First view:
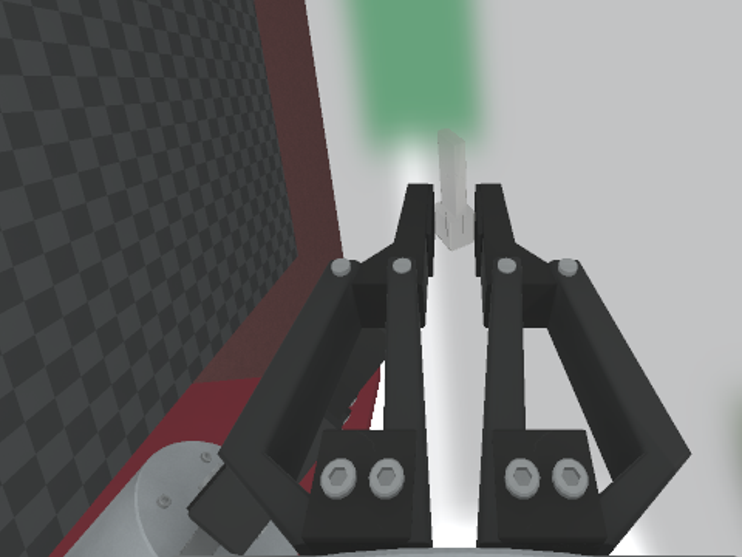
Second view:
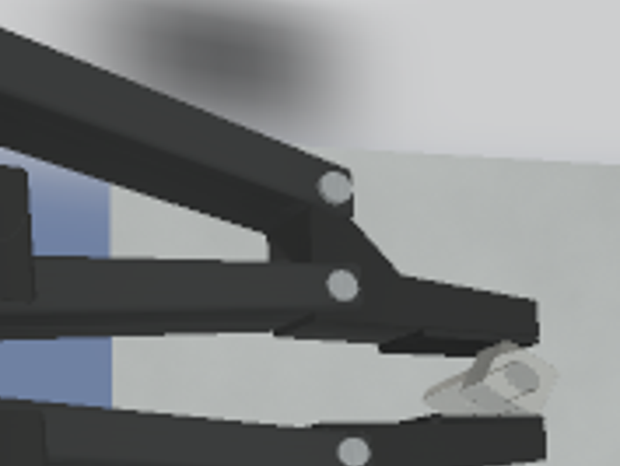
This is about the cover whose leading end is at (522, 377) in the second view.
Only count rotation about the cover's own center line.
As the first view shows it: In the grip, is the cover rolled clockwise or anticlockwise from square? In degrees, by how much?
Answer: anticlockwise, 30°

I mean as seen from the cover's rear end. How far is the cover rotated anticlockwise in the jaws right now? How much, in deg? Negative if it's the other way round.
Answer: 30
